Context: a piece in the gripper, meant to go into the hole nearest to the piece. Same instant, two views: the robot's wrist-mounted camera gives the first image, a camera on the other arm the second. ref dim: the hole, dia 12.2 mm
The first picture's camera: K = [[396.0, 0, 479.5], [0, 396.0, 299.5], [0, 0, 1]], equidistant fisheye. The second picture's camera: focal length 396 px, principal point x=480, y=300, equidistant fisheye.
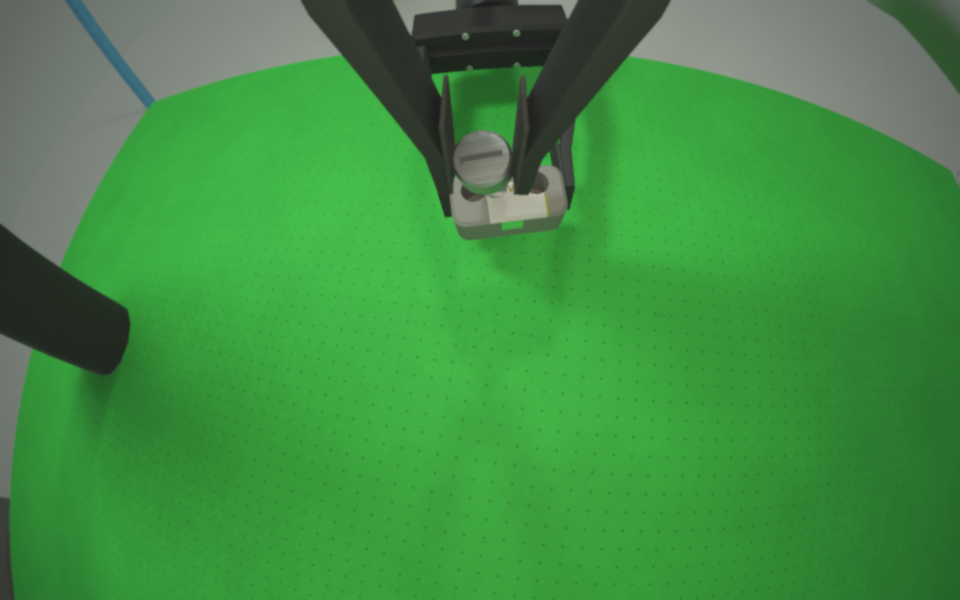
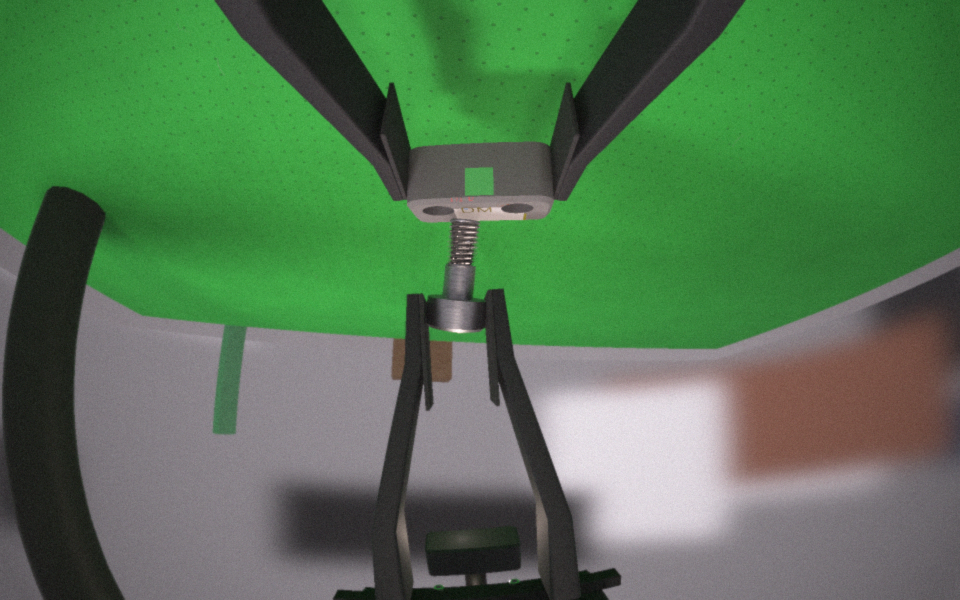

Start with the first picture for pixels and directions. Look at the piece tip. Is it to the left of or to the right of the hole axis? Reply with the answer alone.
right

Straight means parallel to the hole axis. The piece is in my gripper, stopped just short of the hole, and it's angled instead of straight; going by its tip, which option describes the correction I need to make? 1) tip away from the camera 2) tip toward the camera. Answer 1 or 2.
2

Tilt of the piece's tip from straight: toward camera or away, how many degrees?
Away, 9°

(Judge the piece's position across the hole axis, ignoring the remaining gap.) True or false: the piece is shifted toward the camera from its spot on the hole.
True

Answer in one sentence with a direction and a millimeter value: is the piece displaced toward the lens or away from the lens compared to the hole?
It is displaced 1 mm toward the lens.

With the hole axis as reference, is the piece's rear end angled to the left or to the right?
left
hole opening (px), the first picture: x=473, y=190
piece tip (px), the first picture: x=494, y=186
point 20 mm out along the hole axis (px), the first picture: x=470, y=170
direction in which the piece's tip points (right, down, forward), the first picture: [0.16, -0.02, 0.99]
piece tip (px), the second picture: x=465, y=220
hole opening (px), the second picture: x=438, y=211
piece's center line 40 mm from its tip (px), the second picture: x=455, y=325
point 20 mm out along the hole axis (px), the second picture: x=438, y=262
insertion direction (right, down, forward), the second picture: [-0.01, -1.00, 0.08]
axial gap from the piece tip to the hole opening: 4 mm
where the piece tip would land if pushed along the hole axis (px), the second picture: x=465, y=210
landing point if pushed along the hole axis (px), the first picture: x=495, y=189
